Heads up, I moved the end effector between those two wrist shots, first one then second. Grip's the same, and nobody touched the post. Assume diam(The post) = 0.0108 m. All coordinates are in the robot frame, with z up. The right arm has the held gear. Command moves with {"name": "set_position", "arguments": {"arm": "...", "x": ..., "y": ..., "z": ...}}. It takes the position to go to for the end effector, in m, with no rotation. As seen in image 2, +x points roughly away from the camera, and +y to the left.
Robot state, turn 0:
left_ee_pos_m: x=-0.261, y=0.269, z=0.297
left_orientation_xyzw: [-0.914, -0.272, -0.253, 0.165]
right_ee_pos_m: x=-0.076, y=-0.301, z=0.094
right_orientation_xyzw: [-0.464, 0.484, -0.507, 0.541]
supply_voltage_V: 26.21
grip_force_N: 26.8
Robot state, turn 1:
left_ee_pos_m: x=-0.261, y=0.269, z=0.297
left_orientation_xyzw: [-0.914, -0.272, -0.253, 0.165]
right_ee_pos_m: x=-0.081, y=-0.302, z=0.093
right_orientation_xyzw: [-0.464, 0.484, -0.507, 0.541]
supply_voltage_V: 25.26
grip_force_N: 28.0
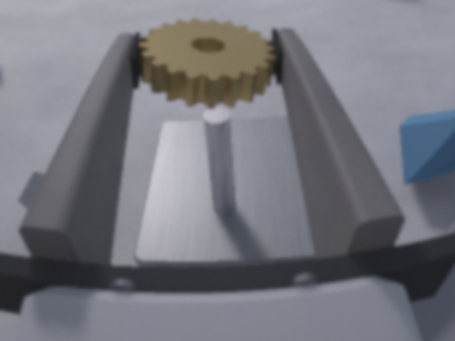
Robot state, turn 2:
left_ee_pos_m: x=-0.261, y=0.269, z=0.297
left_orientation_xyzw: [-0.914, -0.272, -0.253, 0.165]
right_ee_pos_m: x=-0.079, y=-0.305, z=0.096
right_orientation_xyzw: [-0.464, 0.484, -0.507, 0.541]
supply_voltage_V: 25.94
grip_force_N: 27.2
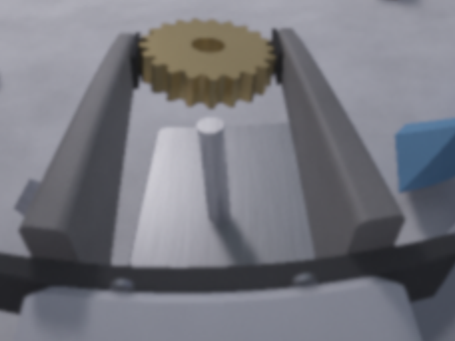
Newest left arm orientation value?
[-0.914, -0.272, -0.253, 0.165]

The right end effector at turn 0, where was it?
x=-0.076, y=-0.301, z=0.094
